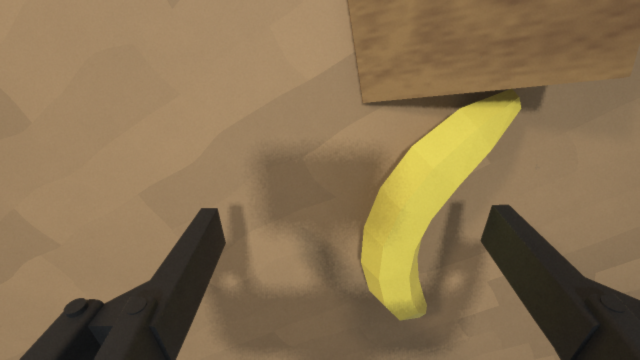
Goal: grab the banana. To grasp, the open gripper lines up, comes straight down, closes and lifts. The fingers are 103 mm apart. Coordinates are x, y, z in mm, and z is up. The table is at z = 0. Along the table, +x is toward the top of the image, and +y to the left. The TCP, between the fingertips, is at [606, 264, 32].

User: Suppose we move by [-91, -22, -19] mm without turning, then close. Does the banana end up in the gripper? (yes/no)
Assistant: no

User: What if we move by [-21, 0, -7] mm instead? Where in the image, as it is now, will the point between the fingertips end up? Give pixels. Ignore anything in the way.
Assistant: [348, 252]

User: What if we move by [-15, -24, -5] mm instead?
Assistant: [405, 246]
